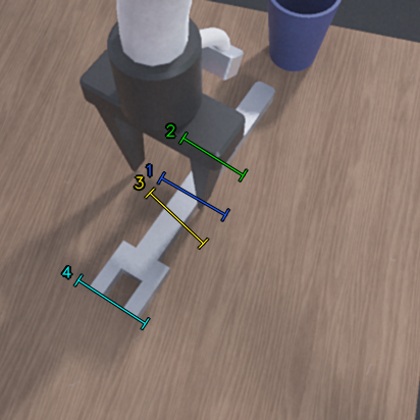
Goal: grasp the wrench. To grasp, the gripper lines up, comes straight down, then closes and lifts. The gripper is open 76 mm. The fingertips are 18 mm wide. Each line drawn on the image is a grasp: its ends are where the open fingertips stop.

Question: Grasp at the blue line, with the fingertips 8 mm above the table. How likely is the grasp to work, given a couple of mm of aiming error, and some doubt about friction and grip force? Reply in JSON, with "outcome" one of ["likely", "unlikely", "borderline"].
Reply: {"outcome": "likely"}
